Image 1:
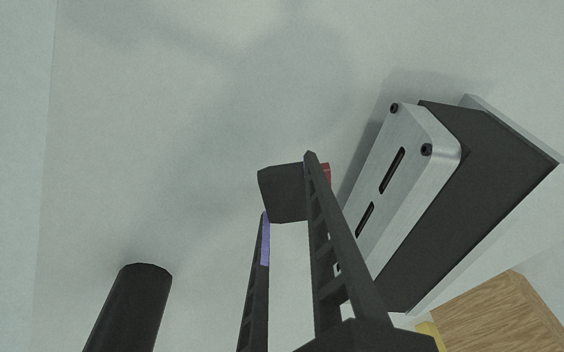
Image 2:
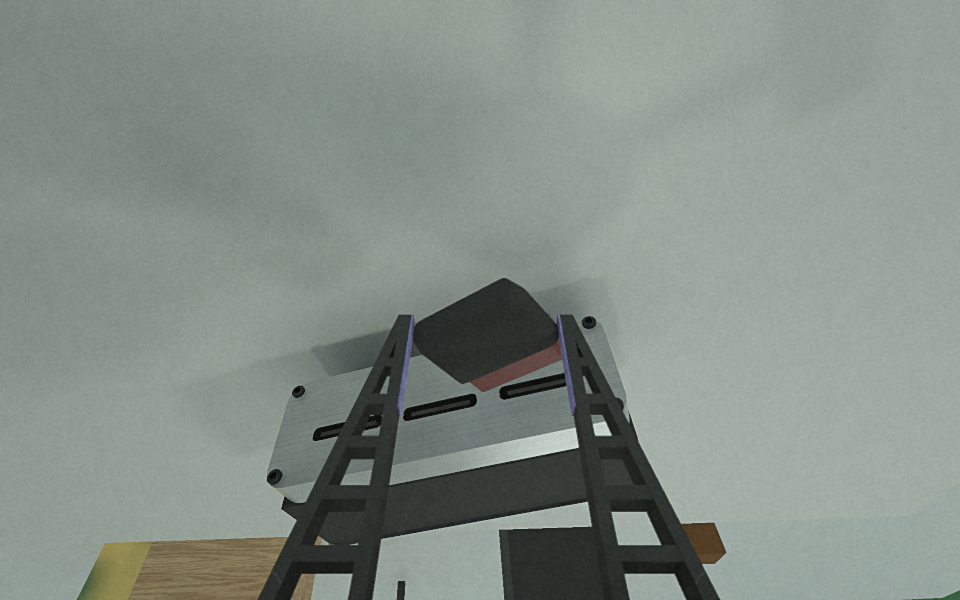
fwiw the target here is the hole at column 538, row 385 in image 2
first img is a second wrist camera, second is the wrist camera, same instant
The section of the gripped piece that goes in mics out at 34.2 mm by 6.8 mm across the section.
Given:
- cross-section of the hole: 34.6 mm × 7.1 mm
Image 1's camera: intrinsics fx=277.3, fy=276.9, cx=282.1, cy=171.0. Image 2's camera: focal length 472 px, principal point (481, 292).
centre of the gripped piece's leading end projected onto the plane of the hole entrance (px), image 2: (545, 432)
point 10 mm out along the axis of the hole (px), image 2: (533, 371)
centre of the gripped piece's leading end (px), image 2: (521, 368)
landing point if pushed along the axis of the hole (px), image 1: (405, 198)
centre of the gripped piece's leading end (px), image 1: (330, 189)
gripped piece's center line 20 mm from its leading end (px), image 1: (292, 194)
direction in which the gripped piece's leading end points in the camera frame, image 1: [0.99, -0.14, -0.05]
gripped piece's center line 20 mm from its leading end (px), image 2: (487, 337)
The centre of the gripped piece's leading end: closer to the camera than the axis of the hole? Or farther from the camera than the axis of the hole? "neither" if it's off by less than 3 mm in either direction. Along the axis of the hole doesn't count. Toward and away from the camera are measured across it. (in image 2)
closer
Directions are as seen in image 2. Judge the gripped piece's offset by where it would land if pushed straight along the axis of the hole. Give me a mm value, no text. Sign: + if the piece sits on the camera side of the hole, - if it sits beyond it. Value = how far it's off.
22.4
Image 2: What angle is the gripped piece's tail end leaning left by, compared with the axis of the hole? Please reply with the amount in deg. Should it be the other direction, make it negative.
19
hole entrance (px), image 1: (390, 171)
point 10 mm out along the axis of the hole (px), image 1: (375, 169)
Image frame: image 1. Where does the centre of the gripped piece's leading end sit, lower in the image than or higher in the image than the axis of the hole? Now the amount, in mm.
14.0 mm lower
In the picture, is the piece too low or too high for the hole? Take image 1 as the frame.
It's too low in the picture.
